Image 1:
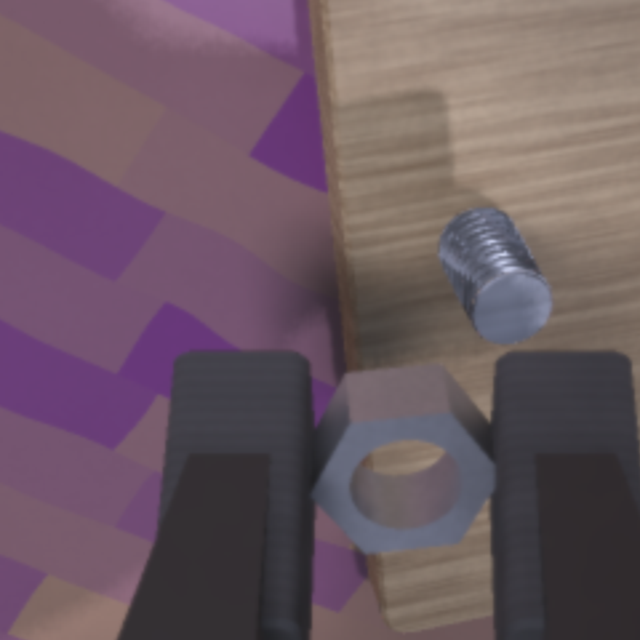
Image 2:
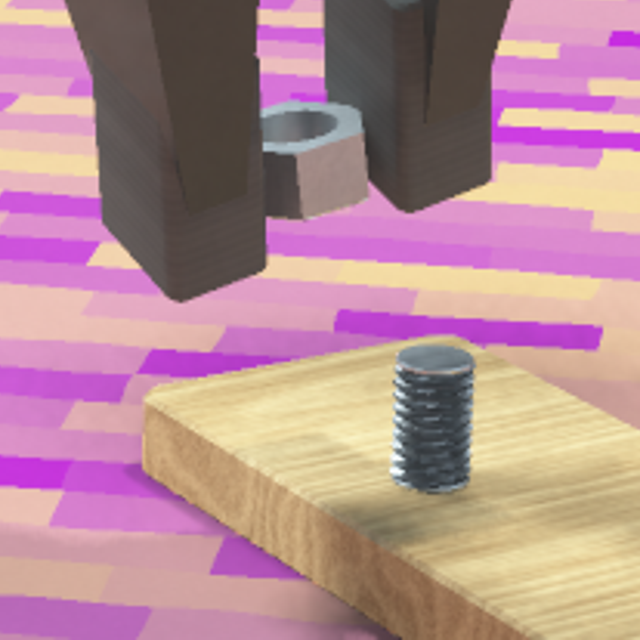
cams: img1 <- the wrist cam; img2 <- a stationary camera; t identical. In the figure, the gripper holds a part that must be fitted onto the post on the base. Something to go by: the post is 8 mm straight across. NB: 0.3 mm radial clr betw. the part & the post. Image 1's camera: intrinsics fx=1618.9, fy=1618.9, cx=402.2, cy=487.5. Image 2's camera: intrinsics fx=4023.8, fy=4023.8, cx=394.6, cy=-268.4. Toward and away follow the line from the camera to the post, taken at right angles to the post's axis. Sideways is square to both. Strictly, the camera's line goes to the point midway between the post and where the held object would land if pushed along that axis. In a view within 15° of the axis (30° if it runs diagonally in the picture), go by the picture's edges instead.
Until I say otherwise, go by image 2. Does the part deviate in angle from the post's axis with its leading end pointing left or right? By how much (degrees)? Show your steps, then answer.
Leading end at (300, 194)
10 mm back along its center line: (289, 94)
If it were straight, that would be at (303, 91)
The difference has a component of 13.7 px left
At about 10.72 px/mm, that's 13.7 / 10.72 = 1.3 mm
Its rear end leans asin(1.3 / 10) = 7° that way, so its leading end points right
So: 7 degrees right

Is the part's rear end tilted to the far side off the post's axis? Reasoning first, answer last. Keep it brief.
Leading end at (300, 194)
10 mm back along its center line: (289, 94)
If it were straight, that would be at (303, 91)
The difference has a component of 2.0 px to the near side
At about 2.89 px/mm, that's 2.0 / 2.89 = 0.7 mm
Its rear end leans asin(0.7 / 10) = 4° that way, so its leading end points to the far side
So: No

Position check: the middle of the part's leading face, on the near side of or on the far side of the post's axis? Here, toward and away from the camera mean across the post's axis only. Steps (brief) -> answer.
Image 2: leading end at (300, 194), post at (435, 356)
Image 1: leading end at (399, 432), post at (512, 310)
Let g be the gap along the axis, d the offset away from image 2's camera, and s the offset to the right in image 2
s ≈ -13.3 mm
In image 2 it looks 14.5 mm out along the axis: 0.94 g + 0.33 d + 0.01 s = 14.5
In image 1 it looks -12.4 mm across the axis (right is positive): 0.82 d + 0.57 s = -12.4
Solving: g = 17.6 mm, d = -5.9 mm
So: Near side

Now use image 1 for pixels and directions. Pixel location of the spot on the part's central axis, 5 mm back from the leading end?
(404, 471)

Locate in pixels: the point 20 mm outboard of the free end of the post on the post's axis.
(581, 440)

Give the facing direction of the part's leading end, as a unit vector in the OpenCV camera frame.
[-0.08, -0.62, 0.78]

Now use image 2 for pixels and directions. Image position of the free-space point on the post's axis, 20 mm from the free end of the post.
(442, 156)

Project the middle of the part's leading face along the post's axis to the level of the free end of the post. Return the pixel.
(294, 373)

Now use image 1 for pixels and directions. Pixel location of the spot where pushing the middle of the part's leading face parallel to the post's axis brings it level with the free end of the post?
(354, 315)
